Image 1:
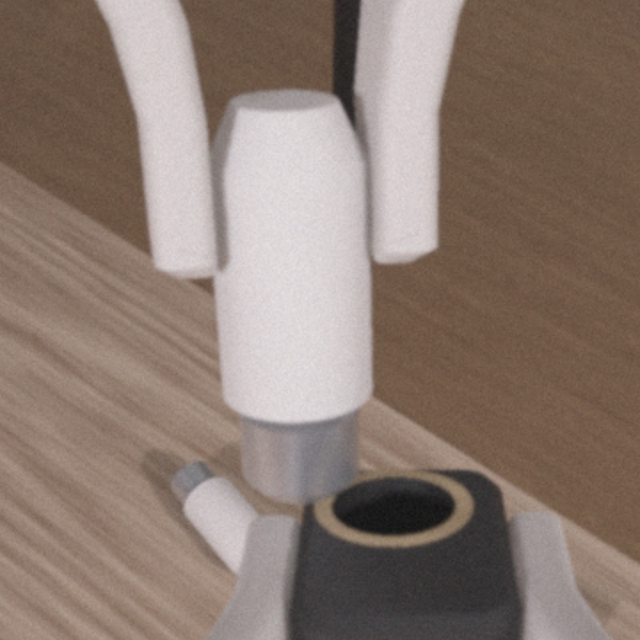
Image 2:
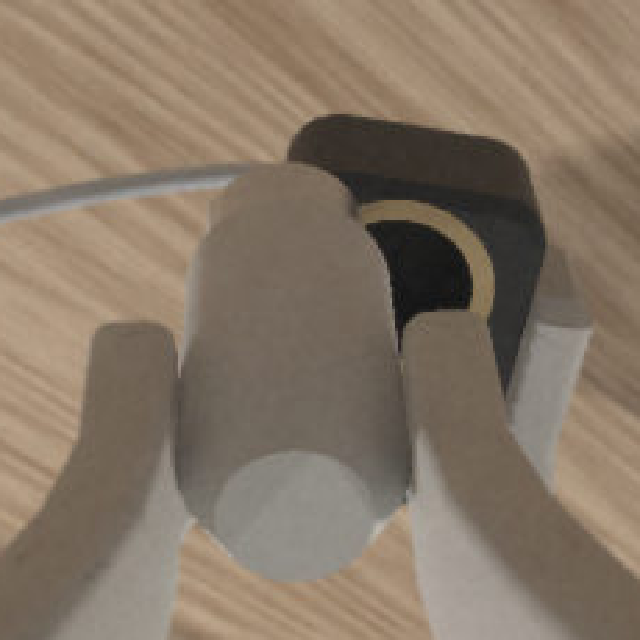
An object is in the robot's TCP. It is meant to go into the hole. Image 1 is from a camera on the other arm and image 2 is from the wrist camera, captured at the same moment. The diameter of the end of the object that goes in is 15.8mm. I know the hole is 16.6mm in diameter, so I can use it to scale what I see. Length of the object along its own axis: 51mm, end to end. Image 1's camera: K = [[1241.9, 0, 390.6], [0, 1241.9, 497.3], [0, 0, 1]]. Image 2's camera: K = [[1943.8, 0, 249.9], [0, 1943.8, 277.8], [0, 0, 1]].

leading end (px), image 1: (302, 484)
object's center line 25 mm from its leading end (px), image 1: (294, 310)
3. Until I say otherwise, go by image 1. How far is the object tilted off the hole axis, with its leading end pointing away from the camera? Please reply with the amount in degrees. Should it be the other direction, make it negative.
0
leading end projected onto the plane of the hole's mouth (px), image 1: (302, 485)
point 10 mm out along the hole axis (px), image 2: (398, 339)
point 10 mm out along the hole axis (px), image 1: (392, 437)
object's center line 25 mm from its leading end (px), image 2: (289, 349)
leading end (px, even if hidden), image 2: (285, 222)
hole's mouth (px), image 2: (393, 290)
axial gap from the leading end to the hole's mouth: 0.2 mm
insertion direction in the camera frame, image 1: [0.02, 0.88, 0.48]
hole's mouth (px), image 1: (393, 505)
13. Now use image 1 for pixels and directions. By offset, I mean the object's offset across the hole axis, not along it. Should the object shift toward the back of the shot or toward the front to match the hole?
Toward the front
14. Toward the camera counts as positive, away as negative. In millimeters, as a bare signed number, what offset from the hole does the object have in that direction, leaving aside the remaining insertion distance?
-6.5
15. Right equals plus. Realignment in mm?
12.1 mm
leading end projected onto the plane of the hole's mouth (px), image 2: (285, 221)
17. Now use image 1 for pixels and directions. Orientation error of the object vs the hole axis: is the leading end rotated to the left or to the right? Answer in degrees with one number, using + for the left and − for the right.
1
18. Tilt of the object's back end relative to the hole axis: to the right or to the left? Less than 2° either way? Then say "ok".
ok
